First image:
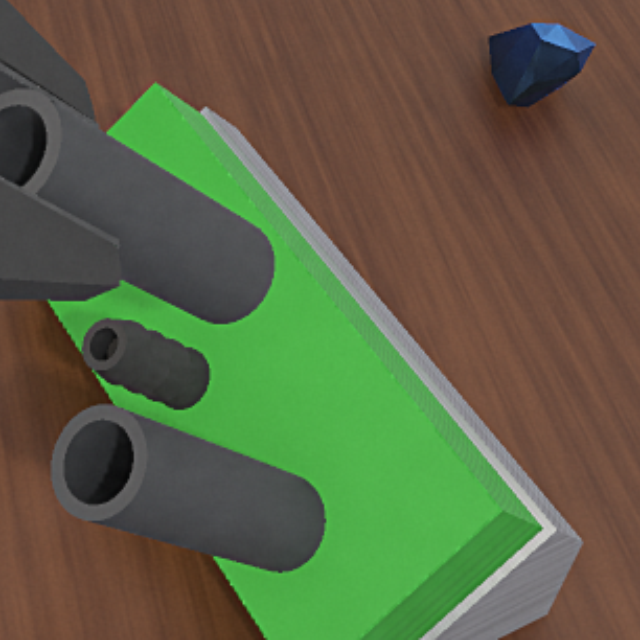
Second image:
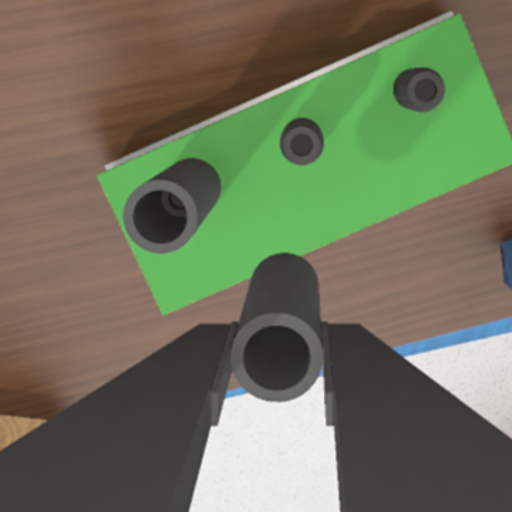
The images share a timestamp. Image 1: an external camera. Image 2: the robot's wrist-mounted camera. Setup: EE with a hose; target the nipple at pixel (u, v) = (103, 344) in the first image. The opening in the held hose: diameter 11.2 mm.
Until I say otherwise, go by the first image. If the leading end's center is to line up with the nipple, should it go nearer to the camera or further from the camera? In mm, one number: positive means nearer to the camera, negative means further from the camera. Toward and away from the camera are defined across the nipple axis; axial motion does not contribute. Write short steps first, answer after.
Leading end at (228, 272), nipple at (103, 344)
Gap along the axis ≈ 13.9 mm
Pushed straight on, it lands at (275, 298)
Its miss has a component of 134.3 px nearer to the camera
Scale that way ≈ 5.38 px/mm
Offset = 134.3 / 5.38 = 25.0 mm
=> -25.0
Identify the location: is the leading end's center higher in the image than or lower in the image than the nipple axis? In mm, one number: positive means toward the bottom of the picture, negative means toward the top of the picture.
-17.7
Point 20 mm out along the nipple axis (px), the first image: (27, 311)
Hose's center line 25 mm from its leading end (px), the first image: (131, 218)
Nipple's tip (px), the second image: (301, 144)
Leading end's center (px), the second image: (284, 285)
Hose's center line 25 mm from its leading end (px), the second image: (281, 315)
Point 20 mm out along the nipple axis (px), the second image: (301, 152)
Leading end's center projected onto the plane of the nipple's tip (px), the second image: (286, 272)
